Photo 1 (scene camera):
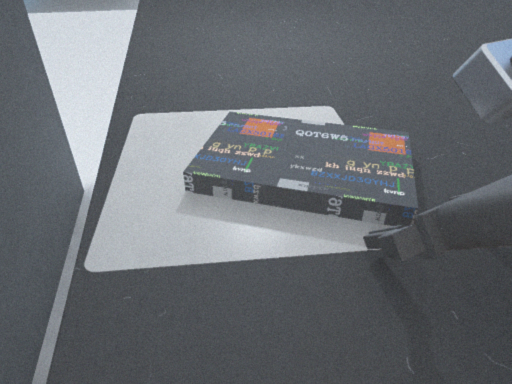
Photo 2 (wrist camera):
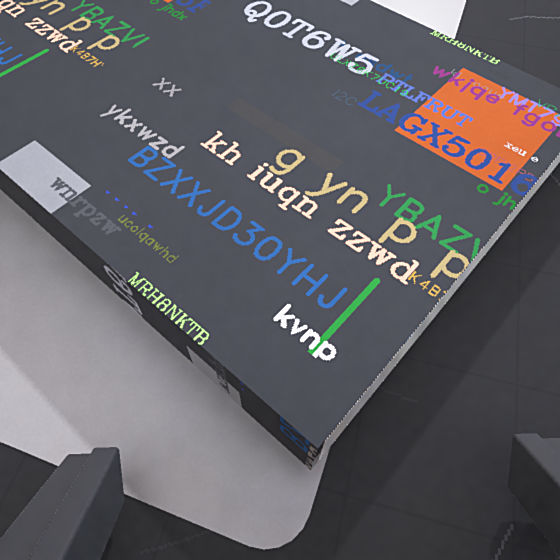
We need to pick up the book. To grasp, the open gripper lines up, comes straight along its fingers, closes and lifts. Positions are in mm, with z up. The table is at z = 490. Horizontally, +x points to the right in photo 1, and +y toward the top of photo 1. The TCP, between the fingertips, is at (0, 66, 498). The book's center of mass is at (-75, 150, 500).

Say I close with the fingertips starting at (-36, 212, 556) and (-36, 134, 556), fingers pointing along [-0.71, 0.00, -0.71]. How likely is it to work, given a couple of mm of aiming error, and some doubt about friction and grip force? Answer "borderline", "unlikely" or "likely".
unlikely
